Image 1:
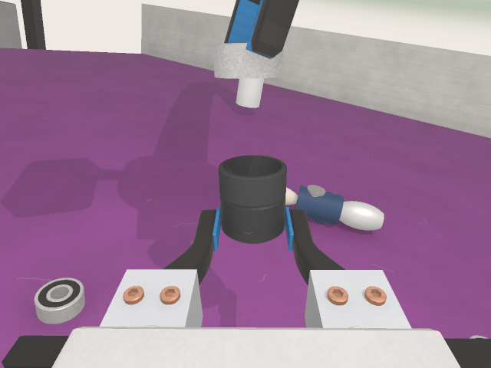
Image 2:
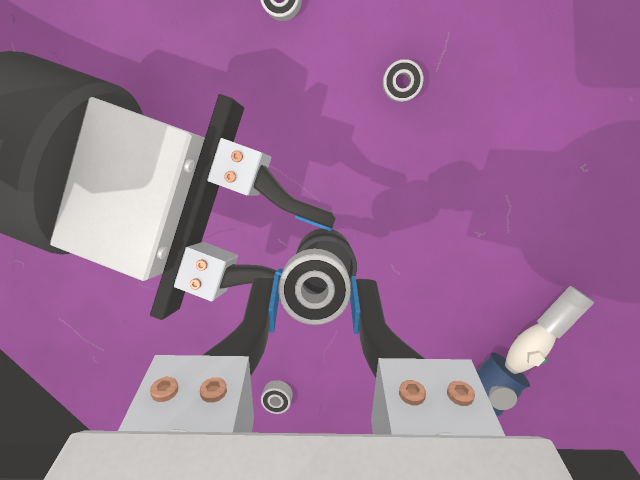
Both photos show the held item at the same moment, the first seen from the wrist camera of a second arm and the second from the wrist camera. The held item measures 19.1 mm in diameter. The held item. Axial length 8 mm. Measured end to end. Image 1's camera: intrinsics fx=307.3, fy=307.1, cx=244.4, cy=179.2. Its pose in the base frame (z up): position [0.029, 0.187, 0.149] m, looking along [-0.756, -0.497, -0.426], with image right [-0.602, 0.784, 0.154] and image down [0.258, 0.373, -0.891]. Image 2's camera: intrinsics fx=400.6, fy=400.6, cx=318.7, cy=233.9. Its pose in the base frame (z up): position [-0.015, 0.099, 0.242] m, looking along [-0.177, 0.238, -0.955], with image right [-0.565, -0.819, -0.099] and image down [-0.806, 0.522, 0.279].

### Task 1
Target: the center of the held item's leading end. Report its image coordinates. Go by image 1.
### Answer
(248, 76)
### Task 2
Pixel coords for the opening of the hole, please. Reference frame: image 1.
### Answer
(252, 165)
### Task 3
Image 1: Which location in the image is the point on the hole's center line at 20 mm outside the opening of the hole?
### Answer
(252, 103)
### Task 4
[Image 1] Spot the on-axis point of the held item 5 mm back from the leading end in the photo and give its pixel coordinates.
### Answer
(248, 57)
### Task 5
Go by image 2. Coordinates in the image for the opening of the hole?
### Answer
(325, 267)
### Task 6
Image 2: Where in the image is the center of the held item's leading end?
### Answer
(314, 282)
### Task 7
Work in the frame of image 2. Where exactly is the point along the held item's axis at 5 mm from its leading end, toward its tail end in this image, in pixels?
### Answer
(314, 286)
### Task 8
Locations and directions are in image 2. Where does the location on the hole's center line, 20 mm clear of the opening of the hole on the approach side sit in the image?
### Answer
(326, 282)
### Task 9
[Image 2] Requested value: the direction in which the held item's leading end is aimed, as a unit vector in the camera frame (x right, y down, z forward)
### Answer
[-0.01, -0.14, 0.99]
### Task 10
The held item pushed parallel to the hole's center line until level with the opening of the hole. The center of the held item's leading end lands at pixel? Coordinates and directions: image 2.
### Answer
(315, 261)
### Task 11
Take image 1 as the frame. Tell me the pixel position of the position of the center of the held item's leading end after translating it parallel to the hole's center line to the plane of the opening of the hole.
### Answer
(249, 169)
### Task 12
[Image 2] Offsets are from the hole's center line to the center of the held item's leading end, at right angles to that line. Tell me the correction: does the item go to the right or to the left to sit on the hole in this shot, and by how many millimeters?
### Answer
To the right, 3.4 millimeters
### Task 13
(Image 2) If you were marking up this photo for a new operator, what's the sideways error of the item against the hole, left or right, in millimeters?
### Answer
Left, 3.4 mm
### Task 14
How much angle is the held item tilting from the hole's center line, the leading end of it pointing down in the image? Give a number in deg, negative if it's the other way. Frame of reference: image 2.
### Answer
-0.1
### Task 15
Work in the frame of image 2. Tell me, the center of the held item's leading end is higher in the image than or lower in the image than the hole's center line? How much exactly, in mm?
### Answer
higher, 2.3 mm
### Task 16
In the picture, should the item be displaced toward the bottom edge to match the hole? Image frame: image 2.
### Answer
Yes
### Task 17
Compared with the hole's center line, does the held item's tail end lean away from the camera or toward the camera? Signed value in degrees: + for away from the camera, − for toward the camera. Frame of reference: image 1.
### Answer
0.2
